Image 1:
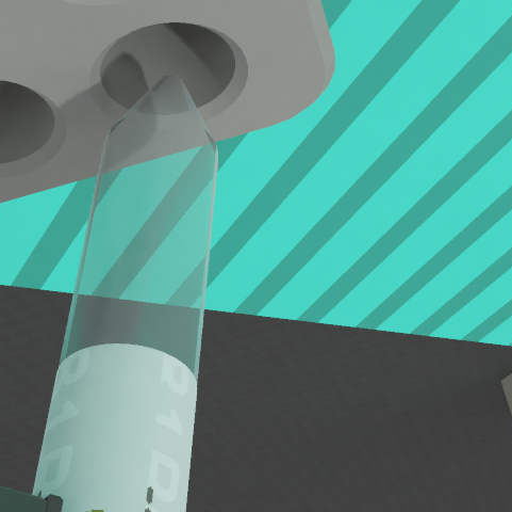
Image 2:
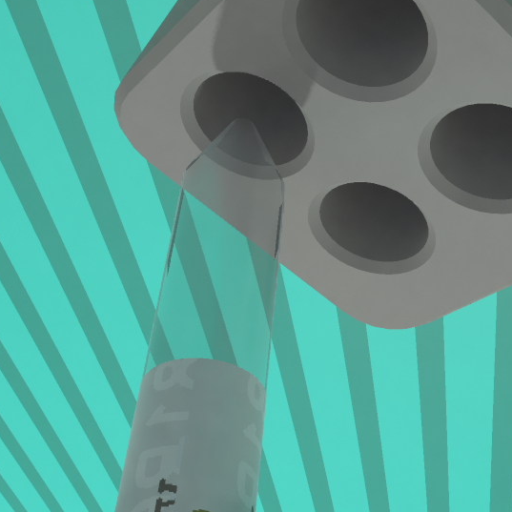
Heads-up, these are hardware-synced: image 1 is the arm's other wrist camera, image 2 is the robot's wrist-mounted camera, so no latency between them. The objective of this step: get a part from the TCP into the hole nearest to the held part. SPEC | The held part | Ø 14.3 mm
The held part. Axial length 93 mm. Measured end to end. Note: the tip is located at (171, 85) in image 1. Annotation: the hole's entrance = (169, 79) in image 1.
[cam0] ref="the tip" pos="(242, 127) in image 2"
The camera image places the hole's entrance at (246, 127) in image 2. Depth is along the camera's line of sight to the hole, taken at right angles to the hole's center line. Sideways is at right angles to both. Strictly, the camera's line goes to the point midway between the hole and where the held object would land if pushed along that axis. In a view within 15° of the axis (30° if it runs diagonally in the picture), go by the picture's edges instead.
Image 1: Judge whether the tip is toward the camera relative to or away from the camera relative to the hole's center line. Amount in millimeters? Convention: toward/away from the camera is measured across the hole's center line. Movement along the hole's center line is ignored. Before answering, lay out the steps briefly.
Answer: Image 1: tip at (171, 85), hole at (169, 79)
Image 2: tip at (242, 127), hole at (246, 127)
Let g be the gap along the axis, d the offset away from image 1's camera, and s the offset to the right in image 1
s ≈ 0.1 mm
In image 1 it looks 0.8 mm out along the axis: 0.75 g + 0.66 d = 0.8
In image 2 it looks 0.3 mm out along the axis: 0.72 g - 0.33 d + 0.61 s = 0.3
Solving: g = 0.6 mm, d = 0.5 mm
=> Away, 0.5 mm

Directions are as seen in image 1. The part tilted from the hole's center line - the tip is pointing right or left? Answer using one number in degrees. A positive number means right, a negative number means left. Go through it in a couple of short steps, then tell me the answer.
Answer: Tip at (171, 85)
50 mm back along its center line: (123, 412)
If it were straight, that would be at (226, 435)
The difference has a component of 96.6 px left
At about 9.72 px/mm, that's 96.6 / 9.72 = 9.9 mm
Its back end leans asin(9.9 / 50) = 11° that way, so its tip points right
=> 11

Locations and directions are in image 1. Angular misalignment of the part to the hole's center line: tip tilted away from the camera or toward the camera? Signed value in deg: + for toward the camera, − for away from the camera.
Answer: -8
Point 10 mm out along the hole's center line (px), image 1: (179, 137)
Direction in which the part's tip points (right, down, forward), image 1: [0.00, -0.74, 0.67]
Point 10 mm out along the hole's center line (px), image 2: (223, 172)
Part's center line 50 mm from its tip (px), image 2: (199, 419)
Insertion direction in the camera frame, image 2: [0.24, -0.72, 0.65]
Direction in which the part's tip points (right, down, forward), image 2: [0.00, -0.74, 0.67]
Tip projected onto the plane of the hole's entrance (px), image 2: (244, 124)
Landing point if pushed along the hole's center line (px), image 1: (170, 82)

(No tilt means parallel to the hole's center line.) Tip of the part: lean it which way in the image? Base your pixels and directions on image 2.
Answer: Right

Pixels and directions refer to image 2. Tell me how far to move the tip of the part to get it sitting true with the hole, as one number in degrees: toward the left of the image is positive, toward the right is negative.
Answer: -13°
